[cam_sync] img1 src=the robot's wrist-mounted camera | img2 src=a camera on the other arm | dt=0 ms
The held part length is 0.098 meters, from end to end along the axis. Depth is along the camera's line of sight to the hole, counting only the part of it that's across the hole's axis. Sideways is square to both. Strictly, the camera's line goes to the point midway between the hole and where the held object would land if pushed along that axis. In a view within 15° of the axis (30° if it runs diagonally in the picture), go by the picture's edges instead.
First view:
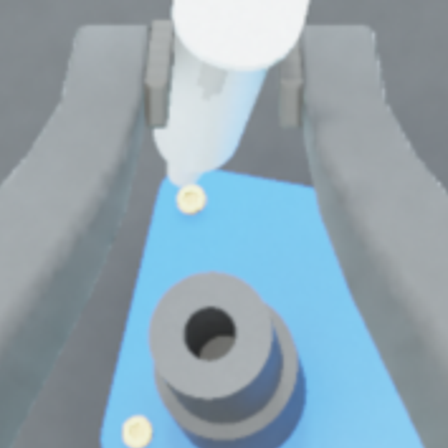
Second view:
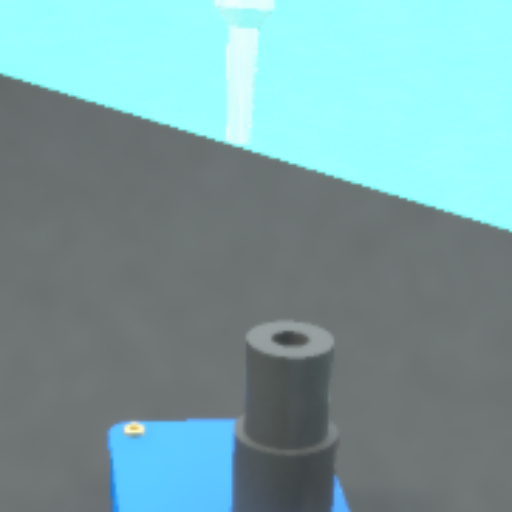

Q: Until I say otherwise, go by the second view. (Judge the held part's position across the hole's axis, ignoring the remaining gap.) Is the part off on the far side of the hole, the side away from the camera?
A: No
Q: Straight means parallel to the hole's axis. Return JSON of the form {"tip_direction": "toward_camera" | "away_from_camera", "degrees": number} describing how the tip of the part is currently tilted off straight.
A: {"tip_direction": "toward_camera", "degrees": 12}
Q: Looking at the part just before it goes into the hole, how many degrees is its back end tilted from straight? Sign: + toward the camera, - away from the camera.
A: -12°
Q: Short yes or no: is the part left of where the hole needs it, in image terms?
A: Yes
